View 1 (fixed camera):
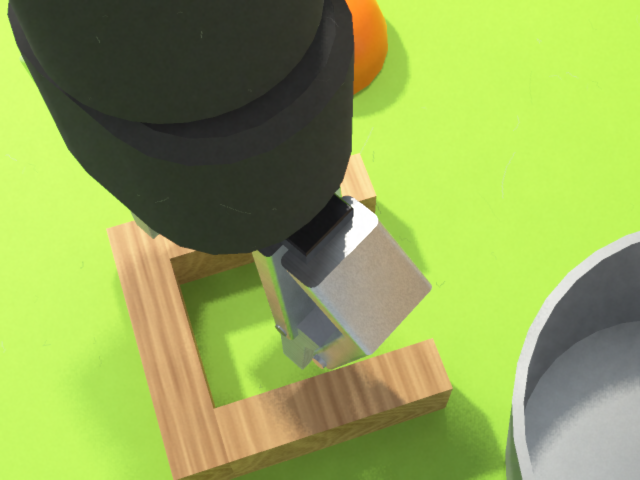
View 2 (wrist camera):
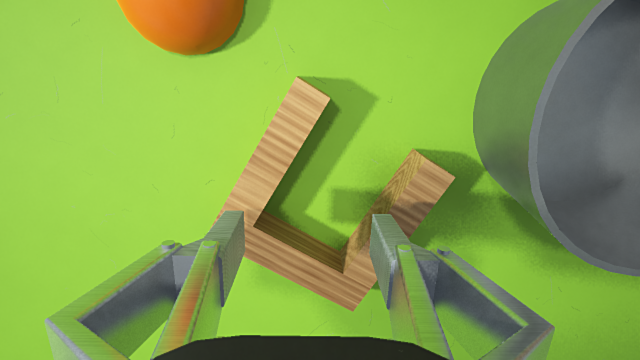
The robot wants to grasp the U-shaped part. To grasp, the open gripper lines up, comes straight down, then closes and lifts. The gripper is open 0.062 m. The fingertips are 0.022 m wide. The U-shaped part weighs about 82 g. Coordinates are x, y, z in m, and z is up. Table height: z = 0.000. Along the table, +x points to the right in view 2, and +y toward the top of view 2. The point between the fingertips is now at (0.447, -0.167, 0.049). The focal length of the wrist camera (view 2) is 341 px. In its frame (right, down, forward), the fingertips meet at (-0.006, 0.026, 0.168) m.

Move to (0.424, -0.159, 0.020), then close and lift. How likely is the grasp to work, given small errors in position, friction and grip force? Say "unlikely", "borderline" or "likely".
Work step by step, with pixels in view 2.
Open fingertips: (211, 196) and (322, 199)
Their height above the table: 0.020 m
Way in: clear.
The fingers overlap it by 0.007 m from their tips.
Width at the pads: 0.032 m
Once gripped, the pads press on it head-on.
Weight: about 82 g
Center of mass: (318, 211), 0.043 m horizontally from the middle of where it's gripped
The pads can hold that.
Answer: likely

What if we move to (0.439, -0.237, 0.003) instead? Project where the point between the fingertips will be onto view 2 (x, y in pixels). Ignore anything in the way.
(297, 295)

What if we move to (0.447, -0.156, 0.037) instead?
(308, 203)

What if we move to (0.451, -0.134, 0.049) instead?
(314, 170)

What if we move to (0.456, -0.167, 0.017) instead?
(323, 207)

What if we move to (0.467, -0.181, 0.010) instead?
(341, 224)

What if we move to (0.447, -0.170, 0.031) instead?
(308, 222)

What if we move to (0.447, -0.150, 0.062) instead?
(307, 213)
